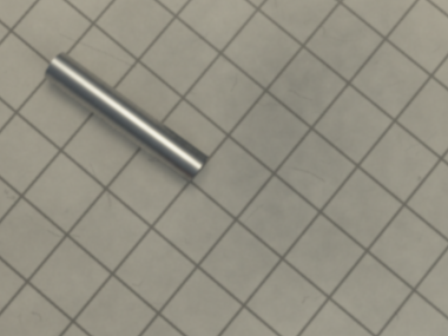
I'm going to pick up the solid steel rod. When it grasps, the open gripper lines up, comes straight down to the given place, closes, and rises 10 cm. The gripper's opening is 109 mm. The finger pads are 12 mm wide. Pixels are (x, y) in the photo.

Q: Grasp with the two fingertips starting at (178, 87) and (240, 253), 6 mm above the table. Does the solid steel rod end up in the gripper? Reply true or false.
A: false
